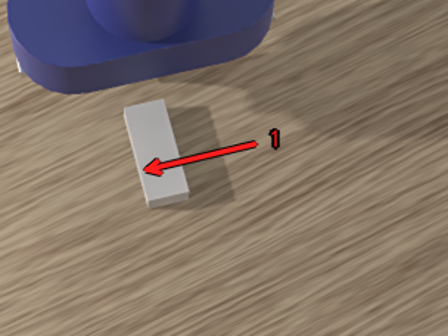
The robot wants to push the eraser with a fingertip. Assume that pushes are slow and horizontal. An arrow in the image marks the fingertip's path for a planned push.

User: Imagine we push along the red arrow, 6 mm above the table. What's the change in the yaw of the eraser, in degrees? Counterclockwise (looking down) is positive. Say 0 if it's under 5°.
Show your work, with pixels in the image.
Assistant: The push goes from (254, 144) to (147, 169).
In the image, it goes mostly left.
The center of mass is at (155, 153).
The push's line passes below the center of mass.
Pushing left, below the center of mass, turns it clockwise.
Answer: -42
